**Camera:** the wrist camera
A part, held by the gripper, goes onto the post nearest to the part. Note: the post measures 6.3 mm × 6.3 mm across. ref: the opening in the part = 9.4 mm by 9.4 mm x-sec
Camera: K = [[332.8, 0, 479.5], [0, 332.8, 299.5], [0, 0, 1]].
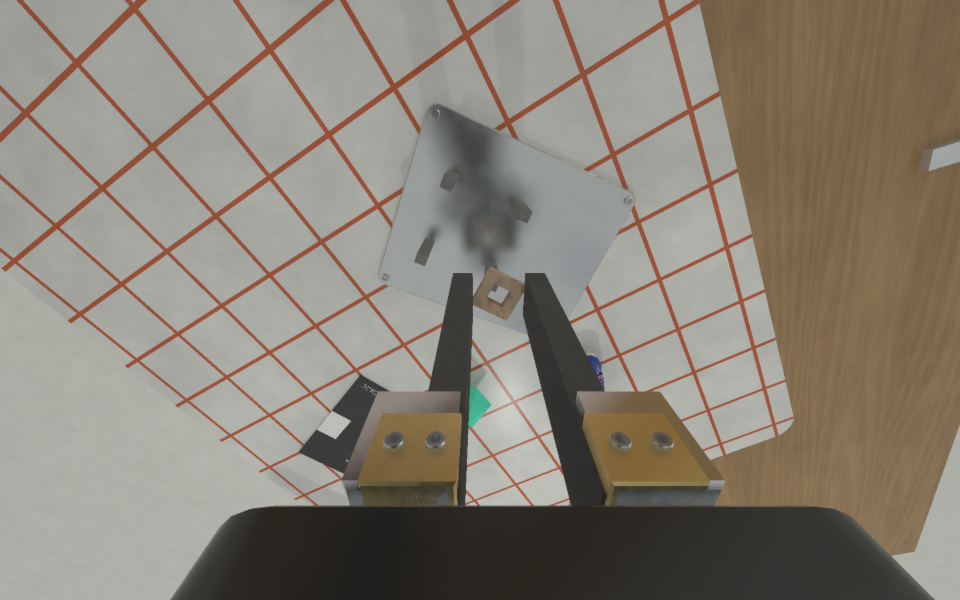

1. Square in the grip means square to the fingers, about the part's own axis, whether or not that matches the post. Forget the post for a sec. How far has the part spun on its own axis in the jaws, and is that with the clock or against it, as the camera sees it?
27 degrees with the clock
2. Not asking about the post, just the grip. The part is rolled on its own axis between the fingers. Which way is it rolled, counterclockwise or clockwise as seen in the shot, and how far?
Clockwise, 27°
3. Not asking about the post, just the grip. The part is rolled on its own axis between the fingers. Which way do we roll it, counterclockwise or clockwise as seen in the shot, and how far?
Counterclockwise, 27°
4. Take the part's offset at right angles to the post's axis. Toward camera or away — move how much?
4 mm away from the camera.
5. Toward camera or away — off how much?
4 mm toward the camera.
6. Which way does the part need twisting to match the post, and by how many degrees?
Counterclockwise, 5°
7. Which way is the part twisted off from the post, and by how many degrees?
Clockwise, 5°
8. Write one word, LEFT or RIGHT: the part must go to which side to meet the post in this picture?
LEFT
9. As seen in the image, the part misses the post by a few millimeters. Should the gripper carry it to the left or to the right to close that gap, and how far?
To the left, 2 mm
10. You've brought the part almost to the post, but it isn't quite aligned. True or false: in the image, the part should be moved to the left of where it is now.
True
